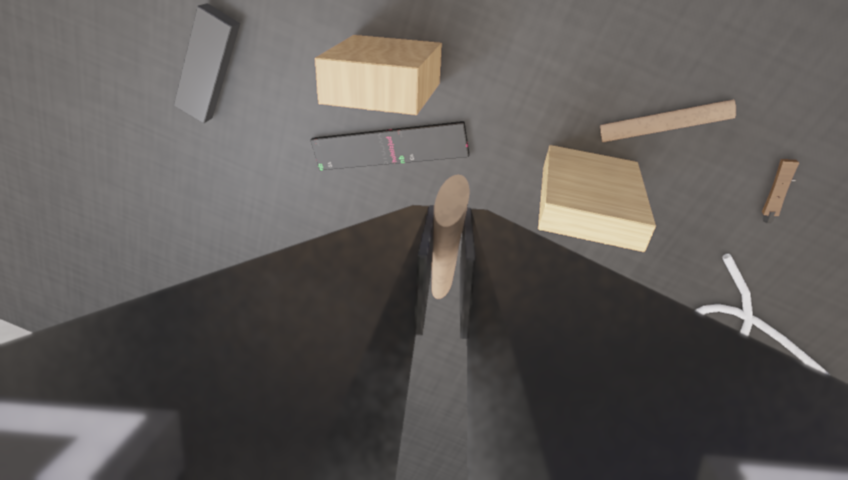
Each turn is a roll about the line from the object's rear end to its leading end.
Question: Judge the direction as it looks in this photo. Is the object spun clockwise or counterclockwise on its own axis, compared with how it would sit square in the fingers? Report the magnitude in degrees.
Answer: clockwise, 15 degrees
